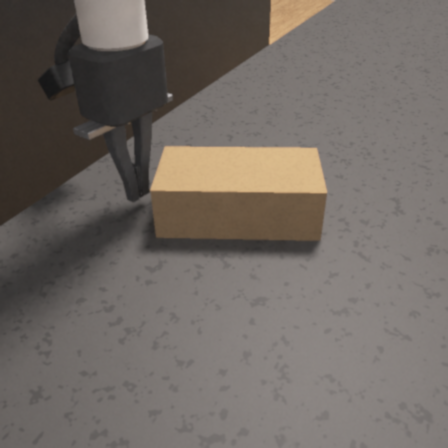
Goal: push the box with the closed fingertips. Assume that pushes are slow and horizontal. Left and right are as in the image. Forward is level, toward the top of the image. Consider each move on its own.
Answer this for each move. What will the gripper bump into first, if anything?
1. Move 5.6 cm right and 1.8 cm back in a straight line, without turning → The box
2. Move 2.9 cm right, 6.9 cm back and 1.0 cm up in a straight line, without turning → The box
